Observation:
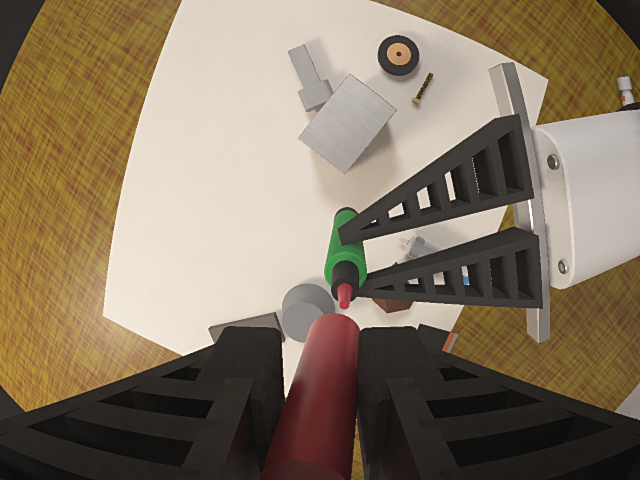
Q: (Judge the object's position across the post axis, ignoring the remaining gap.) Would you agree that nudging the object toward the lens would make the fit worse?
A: No

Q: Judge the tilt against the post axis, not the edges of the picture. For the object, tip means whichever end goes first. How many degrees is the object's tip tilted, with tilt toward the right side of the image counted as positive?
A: 3°

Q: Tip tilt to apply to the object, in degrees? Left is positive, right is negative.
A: +3°

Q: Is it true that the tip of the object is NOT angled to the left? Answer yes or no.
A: yes

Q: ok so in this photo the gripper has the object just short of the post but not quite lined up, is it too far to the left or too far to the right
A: too far to the left

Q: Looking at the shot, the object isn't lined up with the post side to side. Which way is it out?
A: Left

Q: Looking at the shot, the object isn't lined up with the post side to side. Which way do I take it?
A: Right
